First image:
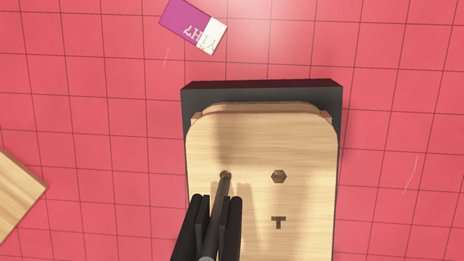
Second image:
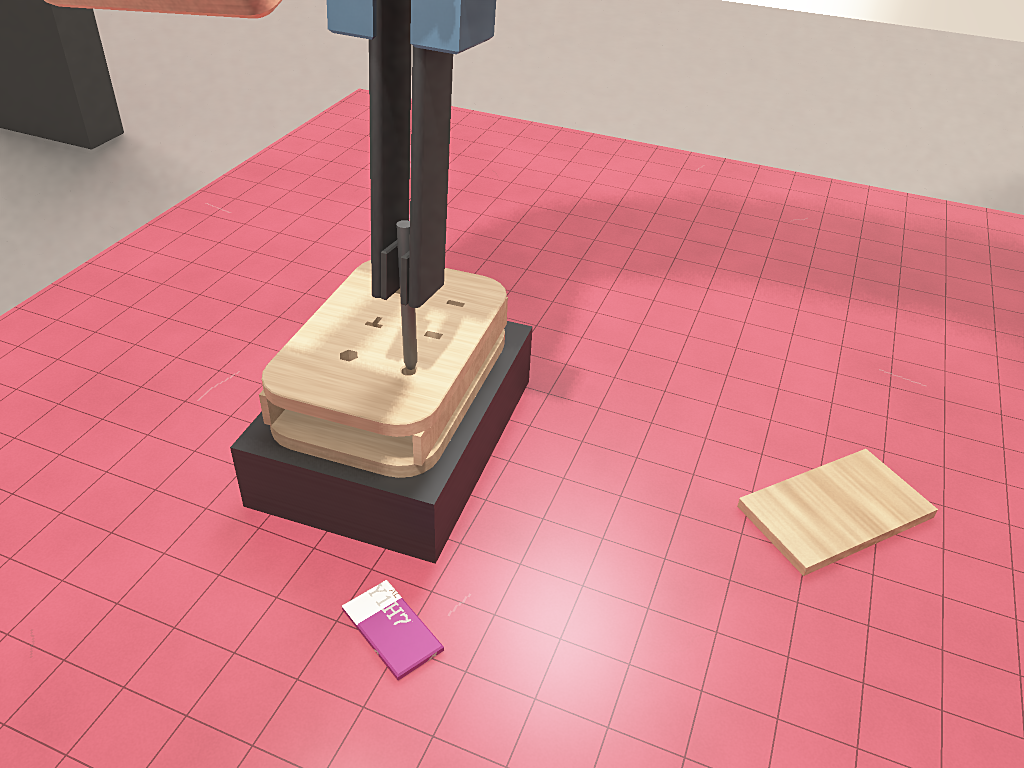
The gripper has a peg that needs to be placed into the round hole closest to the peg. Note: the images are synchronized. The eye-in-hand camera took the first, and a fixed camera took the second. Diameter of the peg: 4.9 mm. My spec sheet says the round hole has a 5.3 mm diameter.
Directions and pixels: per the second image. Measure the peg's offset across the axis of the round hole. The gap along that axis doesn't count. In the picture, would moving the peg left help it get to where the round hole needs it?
Yes
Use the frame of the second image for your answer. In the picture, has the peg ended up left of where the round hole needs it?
No
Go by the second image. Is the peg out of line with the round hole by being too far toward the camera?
No
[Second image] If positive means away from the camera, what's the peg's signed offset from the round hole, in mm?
+1.4 mm
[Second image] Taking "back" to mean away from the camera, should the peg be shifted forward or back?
forward
